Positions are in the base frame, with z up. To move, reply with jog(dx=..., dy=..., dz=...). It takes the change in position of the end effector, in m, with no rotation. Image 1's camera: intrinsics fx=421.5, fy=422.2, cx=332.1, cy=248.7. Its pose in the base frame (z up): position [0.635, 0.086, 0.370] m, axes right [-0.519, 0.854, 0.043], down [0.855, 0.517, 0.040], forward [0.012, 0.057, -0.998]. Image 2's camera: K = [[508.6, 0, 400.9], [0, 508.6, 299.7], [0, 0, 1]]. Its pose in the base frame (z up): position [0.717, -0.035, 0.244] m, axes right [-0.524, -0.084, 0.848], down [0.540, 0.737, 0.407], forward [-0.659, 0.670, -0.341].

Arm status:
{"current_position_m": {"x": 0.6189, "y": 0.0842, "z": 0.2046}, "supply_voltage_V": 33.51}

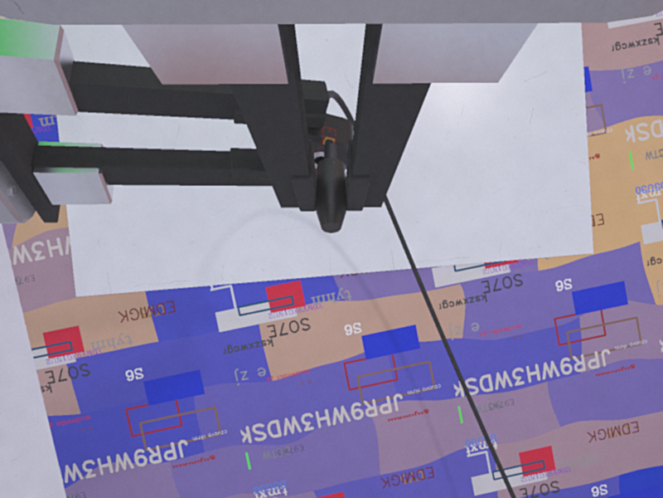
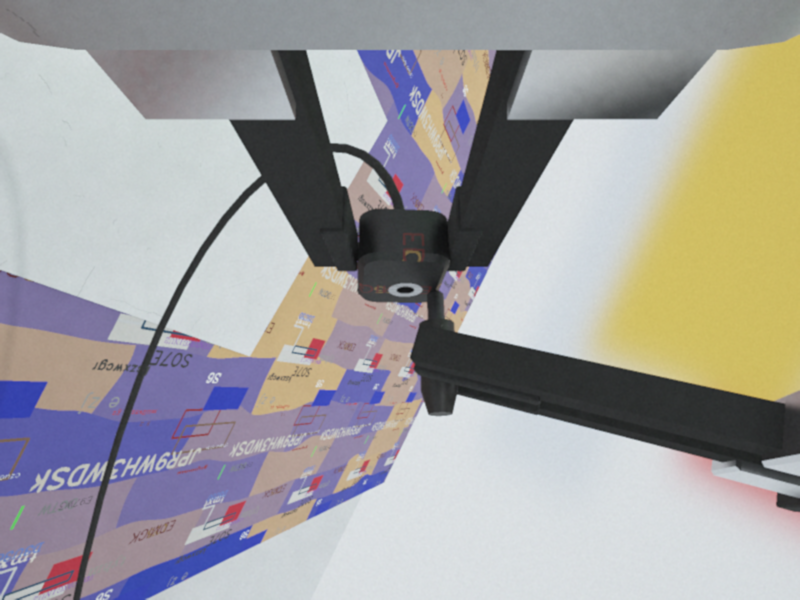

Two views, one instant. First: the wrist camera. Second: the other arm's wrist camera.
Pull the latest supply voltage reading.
33.51 V
